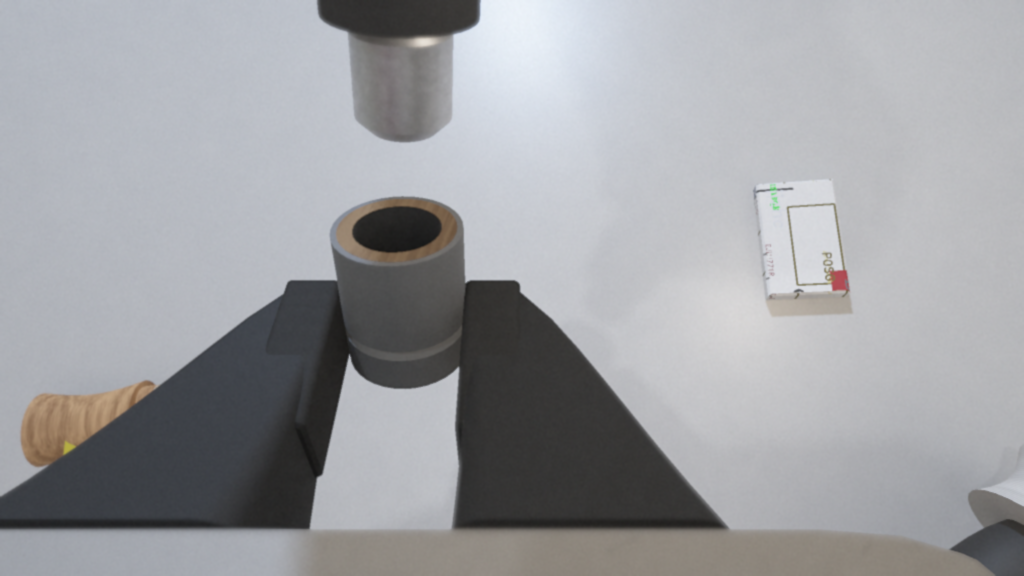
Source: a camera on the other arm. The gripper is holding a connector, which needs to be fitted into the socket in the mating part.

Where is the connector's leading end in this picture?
(404, 128)
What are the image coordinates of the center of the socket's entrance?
(397, 228)
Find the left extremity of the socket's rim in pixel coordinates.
(351, 231)
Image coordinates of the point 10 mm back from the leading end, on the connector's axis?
(401, 49)
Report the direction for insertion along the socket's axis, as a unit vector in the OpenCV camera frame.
[-0.02, 0.80, 0.60]
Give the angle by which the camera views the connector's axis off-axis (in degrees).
66
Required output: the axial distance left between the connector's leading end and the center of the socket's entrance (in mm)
14.8
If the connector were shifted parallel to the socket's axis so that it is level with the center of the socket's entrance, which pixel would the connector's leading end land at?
(412, 227)
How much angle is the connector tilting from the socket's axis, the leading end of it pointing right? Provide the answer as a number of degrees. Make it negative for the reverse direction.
-3
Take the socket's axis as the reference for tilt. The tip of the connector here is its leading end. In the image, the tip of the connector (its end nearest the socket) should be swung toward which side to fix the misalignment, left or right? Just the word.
right
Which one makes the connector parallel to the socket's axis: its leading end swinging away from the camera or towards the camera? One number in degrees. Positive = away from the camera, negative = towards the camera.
-1
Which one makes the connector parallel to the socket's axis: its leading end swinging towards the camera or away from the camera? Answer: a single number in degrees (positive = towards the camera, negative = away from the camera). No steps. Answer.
+1
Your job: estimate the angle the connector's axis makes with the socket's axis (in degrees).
3
